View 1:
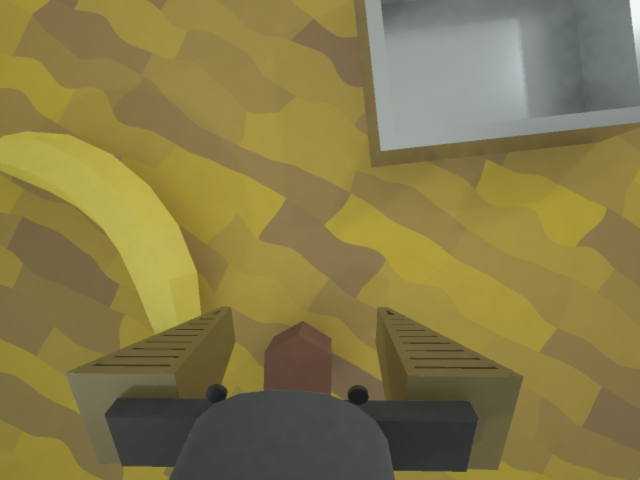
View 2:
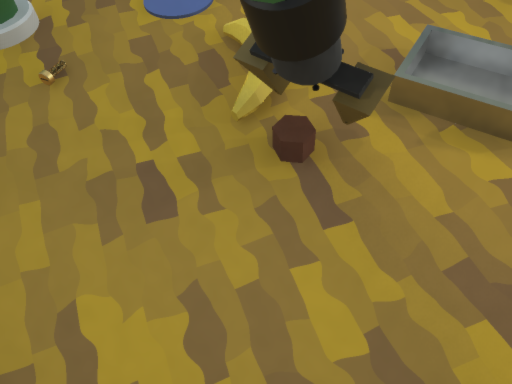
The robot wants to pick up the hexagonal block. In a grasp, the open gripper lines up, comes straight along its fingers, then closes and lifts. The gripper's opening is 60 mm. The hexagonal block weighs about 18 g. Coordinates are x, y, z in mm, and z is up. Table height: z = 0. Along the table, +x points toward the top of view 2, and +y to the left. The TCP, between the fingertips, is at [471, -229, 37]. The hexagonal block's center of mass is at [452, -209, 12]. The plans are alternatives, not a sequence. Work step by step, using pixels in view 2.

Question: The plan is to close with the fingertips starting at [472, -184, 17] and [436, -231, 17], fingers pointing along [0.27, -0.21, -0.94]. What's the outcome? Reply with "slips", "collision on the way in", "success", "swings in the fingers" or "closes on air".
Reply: Open fingertips: [262, 119] and [322, 148]
Their height above the table: 17 mm
Way in: clear.
The fingers overlap it by 11 mm from their tips.
Width at the pads: 30 mm
Once gripped, the pads press on it head-on.
Weight: about 18 g
Center of mass: [293, 138]
The pads can hold that.
Answer: success

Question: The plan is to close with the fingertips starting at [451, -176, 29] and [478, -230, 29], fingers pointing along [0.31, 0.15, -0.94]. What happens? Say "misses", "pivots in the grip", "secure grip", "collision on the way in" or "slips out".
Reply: Open fingertips: [252, 126] and [316, 102]
Their height above the table: 29 mm
Way in: clear.
Between the pads: nothing. They close 2 mm short of it.
Answer: misses
